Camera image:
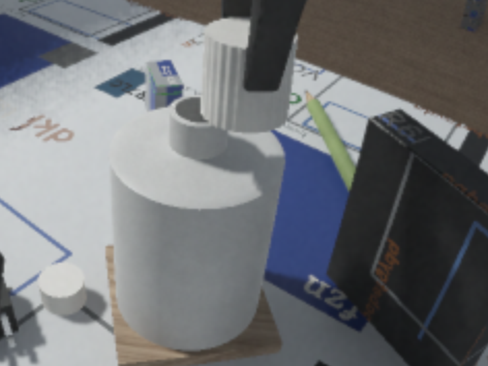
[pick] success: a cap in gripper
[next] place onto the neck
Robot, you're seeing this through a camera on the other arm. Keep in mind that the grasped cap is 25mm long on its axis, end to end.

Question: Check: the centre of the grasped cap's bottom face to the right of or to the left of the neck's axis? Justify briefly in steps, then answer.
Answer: Bottom at (244, 111), neck at (200, 109)
Gap along the axis ≈ 5.0 mm
Pushed straight on, it lands at (242, 126)
Its miss has a component of 44.0 px to the right
Scale that way ≈ 3.27 px/mm
Offset = 44.0 / 3.27 = 13.5 mm
=> right
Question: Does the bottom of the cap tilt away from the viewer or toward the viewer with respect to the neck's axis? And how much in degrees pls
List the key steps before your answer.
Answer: If it were straight, the cap would be seen about 59° from end-on
It's seen about 63° from end-on
Its upper end leans 63 - 59 = 4° away from the viewer, so its bottom points toward the viewer
=> toward, 4°
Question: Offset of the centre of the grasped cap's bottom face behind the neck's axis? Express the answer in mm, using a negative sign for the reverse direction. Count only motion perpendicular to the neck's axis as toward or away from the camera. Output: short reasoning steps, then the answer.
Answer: Bottom at (244, 111), neck at (200, 109)
Gap along the axis ≈ 5.0 mm
Pushed straight on, it lands at (242, 126)
Its miss has a component of 13.0 px toward the viewer
Scale that way ≈ 1.74 px/mm
Offset = 13.0 / 1.74 = 7.5 mm
=> -7.5
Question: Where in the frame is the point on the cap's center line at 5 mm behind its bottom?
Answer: (245, 96)
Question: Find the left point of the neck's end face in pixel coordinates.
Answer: (169, 106)
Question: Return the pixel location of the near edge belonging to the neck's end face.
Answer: (197, 125)
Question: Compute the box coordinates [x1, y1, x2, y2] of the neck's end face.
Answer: [169, 94, 230, 126]
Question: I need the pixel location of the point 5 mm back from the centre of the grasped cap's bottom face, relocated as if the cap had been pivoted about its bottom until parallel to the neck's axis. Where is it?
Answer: (245, 97)
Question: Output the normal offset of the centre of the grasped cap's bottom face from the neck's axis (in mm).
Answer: 15.4 mm
